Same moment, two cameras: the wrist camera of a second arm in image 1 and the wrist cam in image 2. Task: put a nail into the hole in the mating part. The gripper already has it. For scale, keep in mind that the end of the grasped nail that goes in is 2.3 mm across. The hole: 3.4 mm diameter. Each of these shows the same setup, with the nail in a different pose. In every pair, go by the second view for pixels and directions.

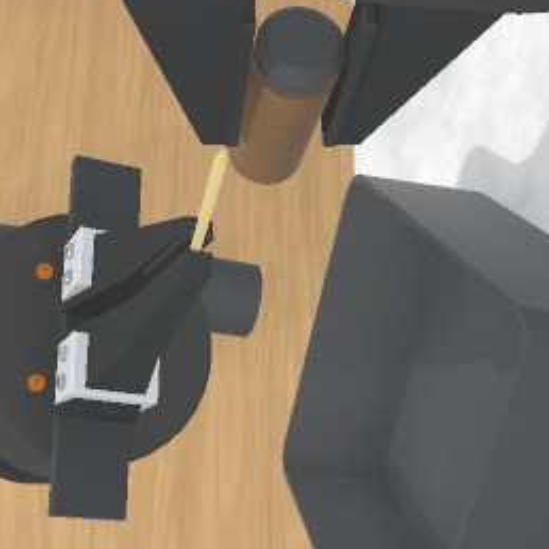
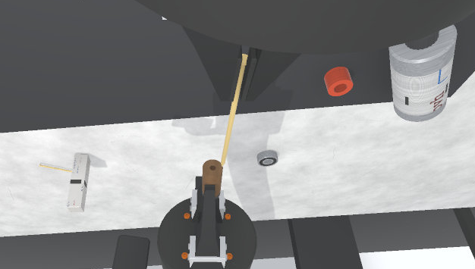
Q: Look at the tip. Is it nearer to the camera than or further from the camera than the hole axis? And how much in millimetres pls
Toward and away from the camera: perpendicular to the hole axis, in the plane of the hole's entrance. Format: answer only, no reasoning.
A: nearer, 4.8 mm
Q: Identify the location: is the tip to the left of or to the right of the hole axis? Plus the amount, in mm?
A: right, 5.1 mm
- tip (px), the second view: (222, 166)
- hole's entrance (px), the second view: (212, 167)

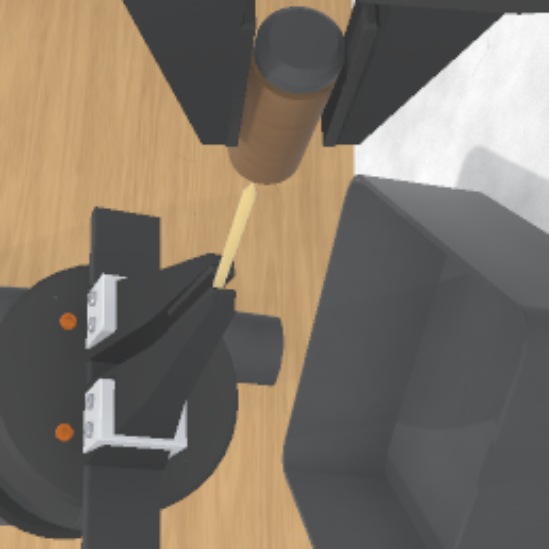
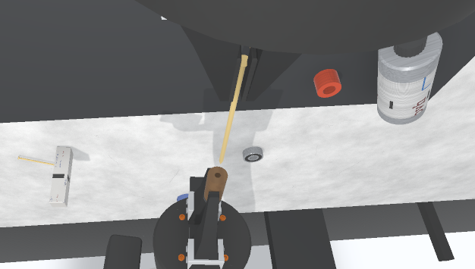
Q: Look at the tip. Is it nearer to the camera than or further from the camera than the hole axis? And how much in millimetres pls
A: nearer, 0.1 mm
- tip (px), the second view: (220, 163)
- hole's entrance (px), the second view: (217, 175)

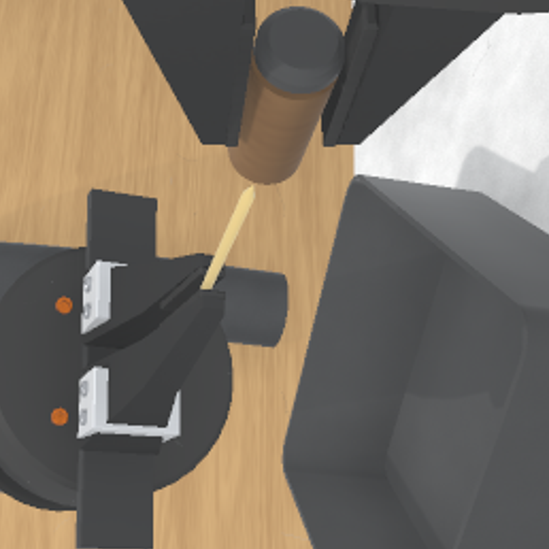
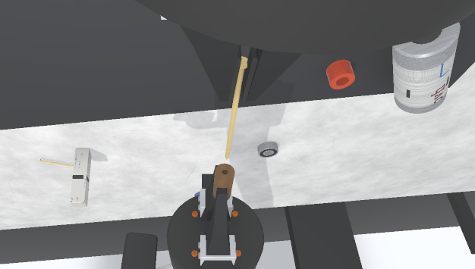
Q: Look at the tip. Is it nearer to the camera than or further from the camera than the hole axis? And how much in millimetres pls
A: 0.0 mm
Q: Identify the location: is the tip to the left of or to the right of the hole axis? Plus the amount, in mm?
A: right, 0.1 mm
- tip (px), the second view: (226, 159)
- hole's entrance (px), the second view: (224, 171)
